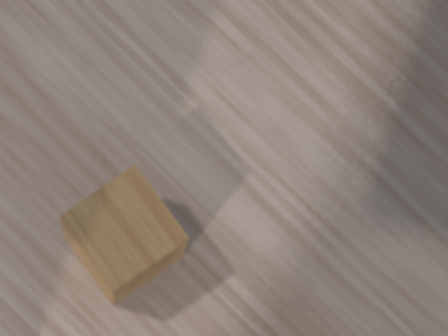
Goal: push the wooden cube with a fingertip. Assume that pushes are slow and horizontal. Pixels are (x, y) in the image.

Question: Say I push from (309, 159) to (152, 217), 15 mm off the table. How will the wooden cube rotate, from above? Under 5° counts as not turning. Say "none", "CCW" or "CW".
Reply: none
